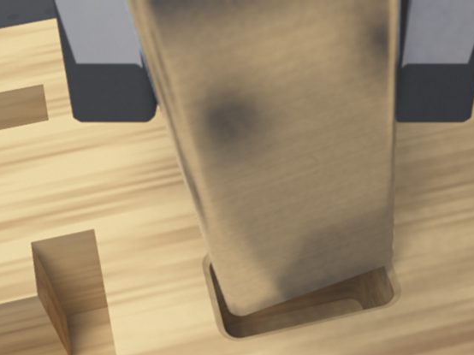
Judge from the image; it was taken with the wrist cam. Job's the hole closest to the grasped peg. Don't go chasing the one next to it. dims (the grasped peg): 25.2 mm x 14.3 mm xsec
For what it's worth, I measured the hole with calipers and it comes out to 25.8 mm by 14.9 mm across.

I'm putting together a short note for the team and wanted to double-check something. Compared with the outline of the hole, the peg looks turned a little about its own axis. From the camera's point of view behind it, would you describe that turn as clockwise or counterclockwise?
Counterclockwise

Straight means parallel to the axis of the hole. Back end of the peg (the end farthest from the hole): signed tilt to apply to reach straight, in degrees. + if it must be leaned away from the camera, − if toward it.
1.7°

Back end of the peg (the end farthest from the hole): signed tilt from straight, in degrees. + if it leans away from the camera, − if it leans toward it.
-1.7°

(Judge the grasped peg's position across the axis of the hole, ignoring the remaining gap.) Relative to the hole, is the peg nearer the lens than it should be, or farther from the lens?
Farther

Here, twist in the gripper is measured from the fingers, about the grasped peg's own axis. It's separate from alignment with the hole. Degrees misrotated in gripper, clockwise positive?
-18.9°

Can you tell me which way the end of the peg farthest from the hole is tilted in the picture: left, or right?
Left

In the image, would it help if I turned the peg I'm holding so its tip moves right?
No
